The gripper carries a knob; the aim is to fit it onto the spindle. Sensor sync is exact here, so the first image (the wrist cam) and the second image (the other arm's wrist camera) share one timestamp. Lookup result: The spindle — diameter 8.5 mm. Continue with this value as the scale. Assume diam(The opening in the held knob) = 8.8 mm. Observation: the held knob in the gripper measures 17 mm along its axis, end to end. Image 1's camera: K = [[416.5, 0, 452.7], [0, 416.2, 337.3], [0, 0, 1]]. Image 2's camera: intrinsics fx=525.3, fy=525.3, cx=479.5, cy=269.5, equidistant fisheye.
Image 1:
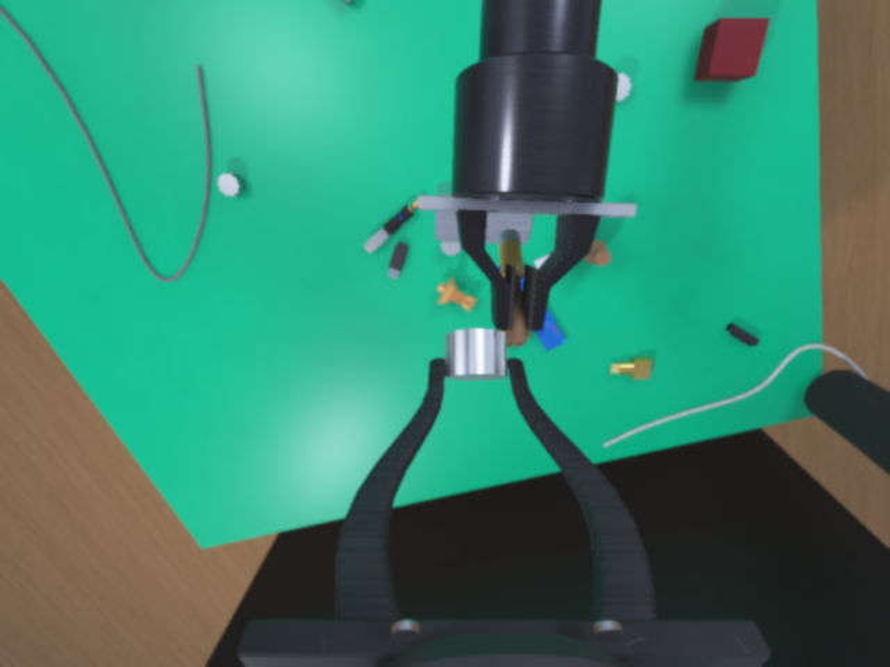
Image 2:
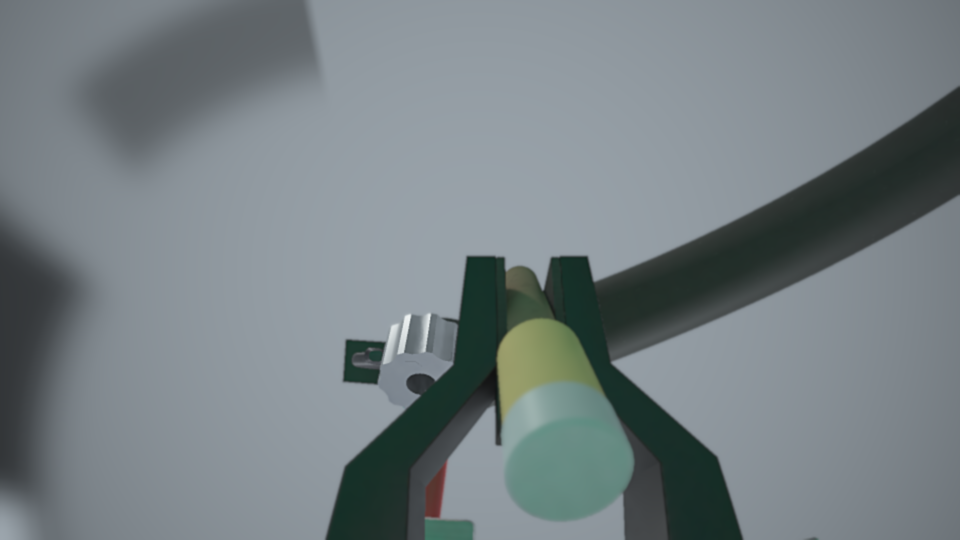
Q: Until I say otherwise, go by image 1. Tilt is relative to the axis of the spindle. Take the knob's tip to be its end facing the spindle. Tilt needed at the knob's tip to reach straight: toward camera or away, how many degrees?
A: Away, 19°
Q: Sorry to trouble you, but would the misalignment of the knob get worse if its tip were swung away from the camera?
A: No
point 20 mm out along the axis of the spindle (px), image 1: (522, 380)
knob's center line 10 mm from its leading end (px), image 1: (476, 360)
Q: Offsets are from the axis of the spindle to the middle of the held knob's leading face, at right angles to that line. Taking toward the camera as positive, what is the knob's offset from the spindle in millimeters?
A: 38 mm
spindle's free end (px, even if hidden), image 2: (519, 281)
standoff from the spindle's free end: 17 mm
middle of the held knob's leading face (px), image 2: (421, 384)
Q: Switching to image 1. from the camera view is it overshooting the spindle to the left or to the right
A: to the left
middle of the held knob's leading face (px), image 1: (475, 335)
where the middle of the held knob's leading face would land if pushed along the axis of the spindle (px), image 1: (474, 302)
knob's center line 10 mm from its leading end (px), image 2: (424, 360)
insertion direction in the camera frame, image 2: [0.00, 0.24, -0.97]
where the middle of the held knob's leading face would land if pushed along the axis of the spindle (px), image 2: (414, 413)
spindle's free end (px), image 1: (519, 344)
